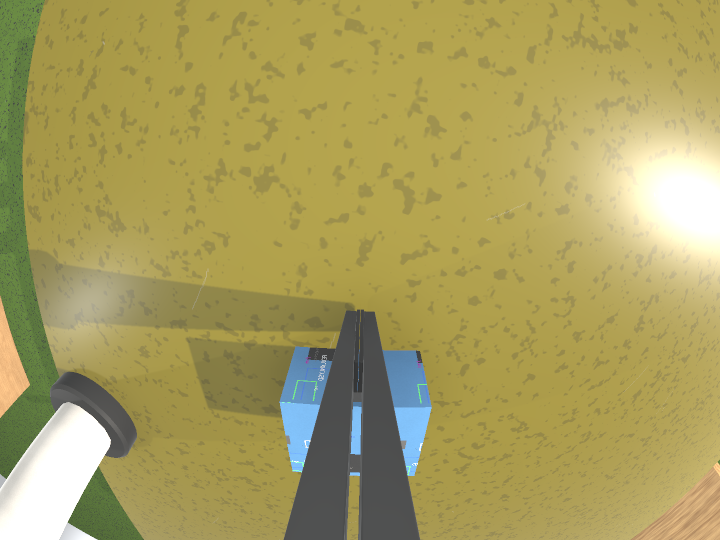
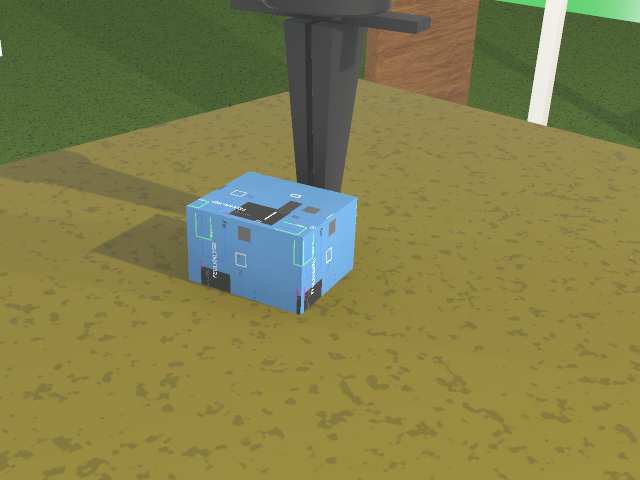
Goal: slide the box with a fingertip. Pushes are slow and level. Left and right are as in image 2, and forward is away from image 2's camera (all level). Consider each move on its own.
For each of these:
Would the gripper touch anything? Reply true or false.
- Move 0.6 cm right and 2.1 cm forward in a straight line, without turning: false
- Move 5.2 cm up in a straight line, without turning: false
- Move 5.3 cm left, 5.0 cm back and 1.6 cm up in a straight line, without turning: true
